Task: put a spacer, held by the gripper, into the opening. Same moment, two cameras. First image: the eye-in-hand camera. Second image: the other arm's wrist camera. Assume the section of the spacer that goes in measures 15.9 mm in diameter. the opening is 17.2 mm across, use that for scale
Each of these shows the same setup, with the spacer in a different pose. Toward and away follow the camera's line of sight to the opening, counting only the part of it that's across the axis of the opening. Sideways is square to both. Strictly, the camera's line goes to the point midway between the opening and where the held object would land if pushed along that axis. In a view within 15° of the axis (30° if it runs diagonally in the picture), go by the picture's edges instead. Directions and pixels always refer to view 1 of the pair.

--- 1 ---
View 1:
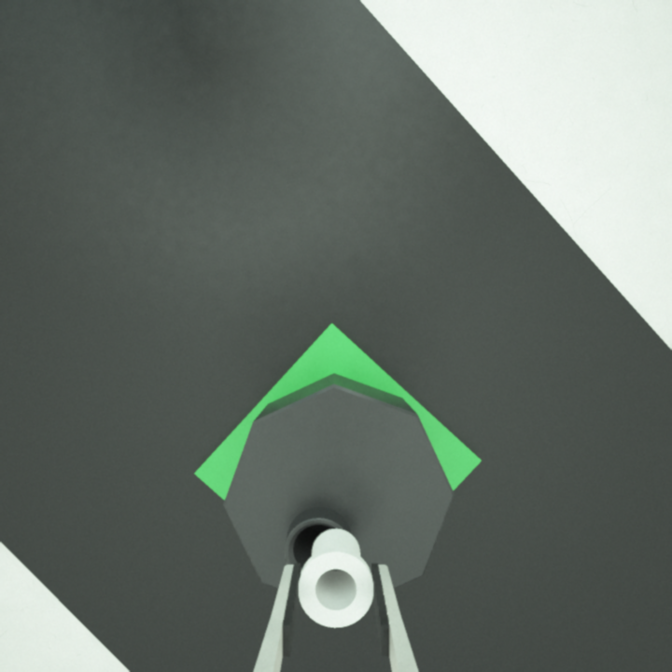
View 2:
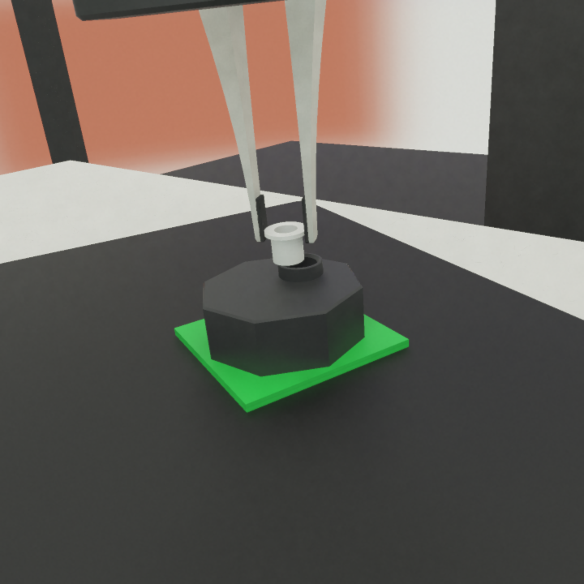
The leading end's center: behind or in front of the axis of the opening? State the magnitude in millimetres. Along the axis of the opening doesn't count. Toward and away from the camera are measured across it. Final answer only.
In front, 0.3 mm
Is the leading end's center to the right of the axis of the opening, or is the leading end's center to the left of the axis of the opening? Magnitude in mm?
Right, 5.8 mm
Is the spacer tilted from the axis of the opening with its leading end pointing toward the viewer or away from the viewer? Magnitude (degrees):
Away, 2°
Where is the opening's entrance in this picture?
(318, 552)
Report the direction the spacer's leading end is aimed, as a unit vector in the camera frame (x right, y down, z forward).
[0.00, 0.00, 1.00]

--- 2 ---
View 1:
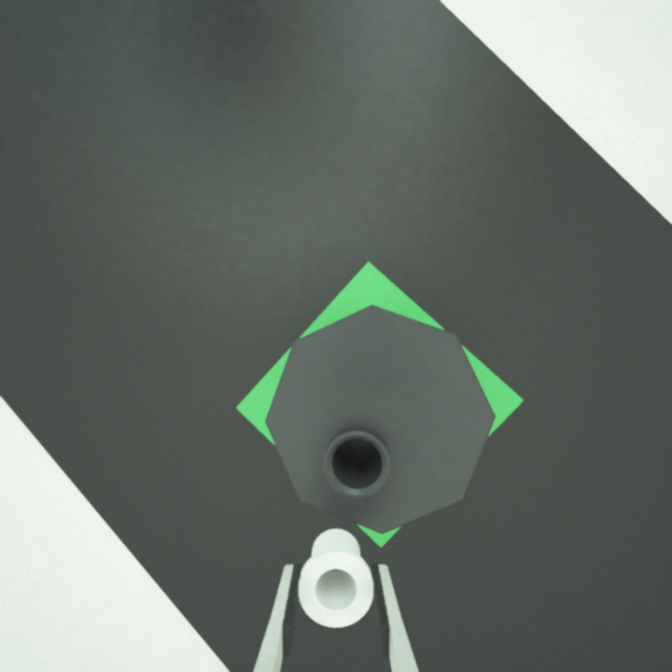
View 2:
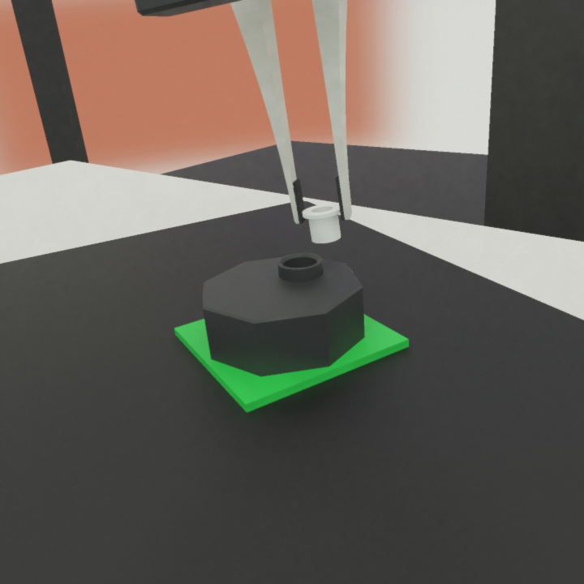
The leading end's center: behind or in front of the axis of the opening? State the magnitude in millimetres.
Behind, 29.0 mm
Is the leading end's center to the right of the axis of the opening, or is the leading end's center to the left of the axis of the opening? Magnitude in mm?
Left, 3.8 mm
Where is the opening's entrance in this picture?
(356, 465)
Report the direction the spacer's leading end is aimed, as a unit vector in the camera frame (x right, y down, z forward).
[0.00, 0.00, 1.00]

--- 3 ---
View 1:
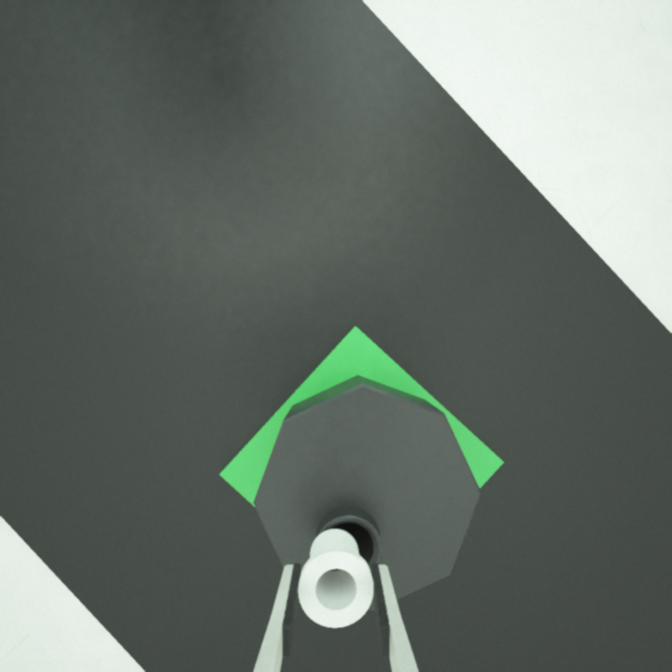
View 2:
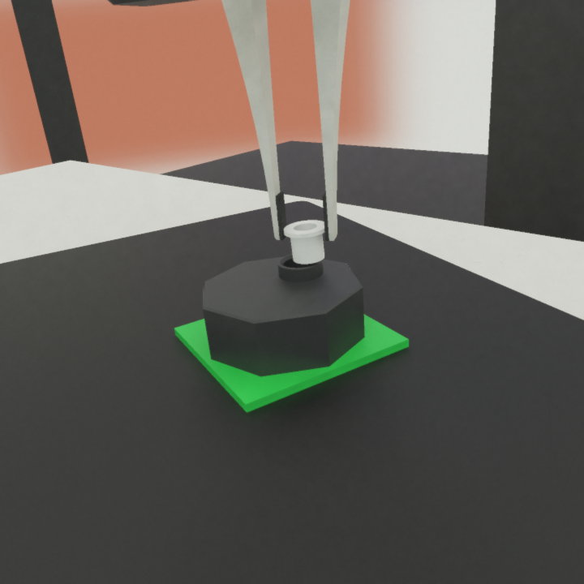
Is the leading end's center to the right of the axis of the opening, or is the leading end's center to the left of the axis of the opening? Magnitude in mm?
Left, 4.8 mm
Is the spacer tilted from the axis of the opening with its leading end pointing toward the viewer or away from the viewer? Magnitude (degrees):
Away, 1°
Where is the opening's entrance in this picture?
(348, 550)
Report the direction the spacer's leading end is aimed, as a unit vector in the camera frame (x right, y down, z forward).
[-0.03, 0.01, 1.00]

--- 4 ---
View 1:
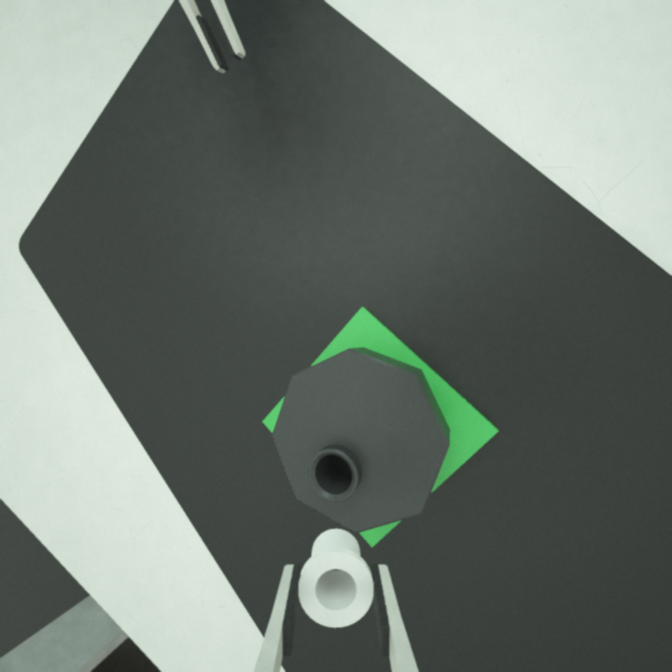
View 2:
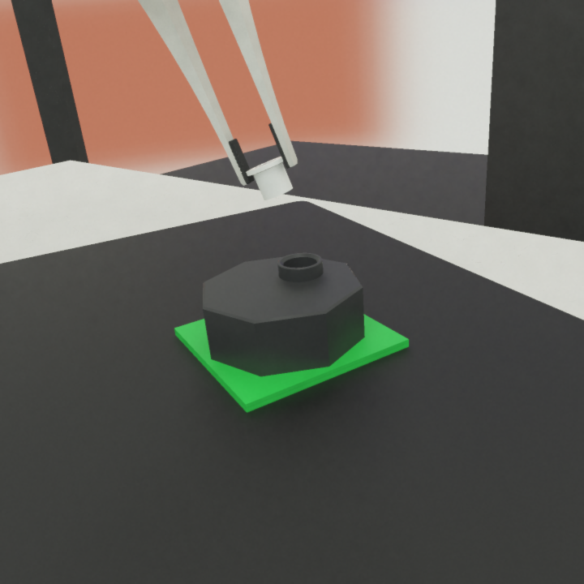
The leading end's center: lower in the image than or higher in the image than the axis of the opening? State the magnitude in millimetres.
Lower, 12.2 mm
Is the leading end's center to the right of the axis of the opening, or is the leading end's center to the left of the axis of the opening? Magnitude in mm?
Right, 12.3 mm
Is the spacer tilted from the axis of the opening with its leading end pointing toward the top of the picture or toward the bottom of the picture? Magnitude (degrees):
Up, 1°
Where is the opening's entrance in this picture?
(332, 475)
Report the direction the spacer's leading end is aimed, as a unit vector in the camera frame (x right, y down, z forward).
[0.00, 0.00, 1.00]

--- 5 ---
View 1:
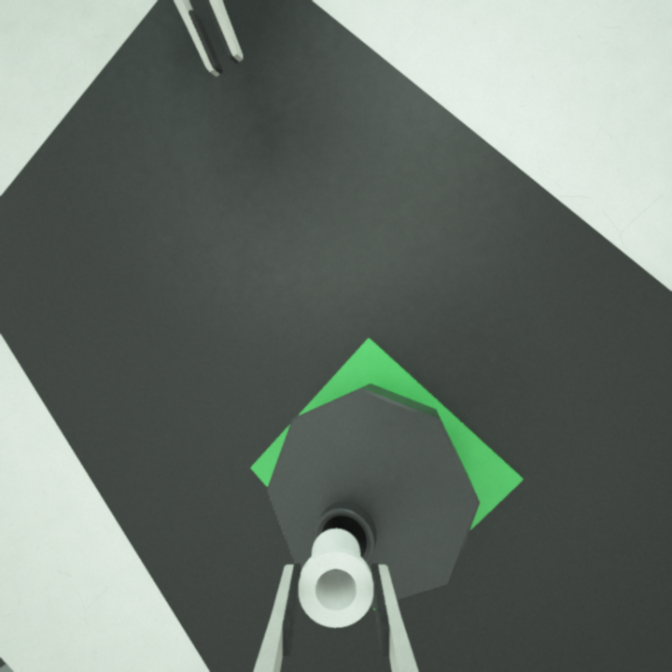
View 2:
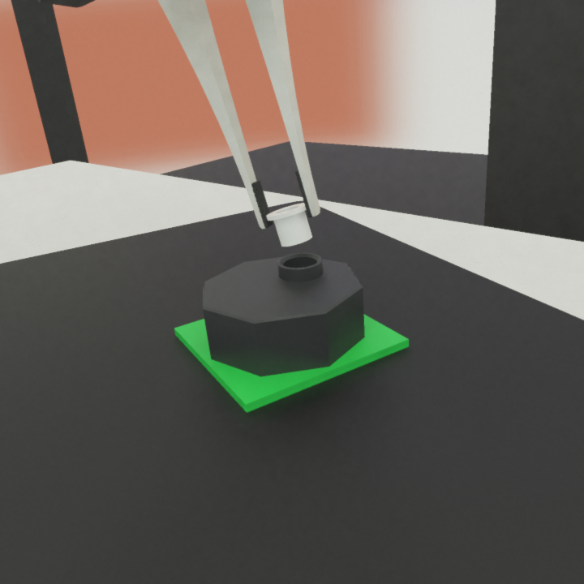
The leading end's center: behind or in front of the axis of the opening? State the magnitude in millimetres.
In front, 1.9 mm
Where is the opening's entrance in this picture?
(342, 541)
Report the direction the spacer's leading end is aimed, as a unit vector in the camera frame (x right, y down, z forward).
[0.00, 0.00, 1.00]
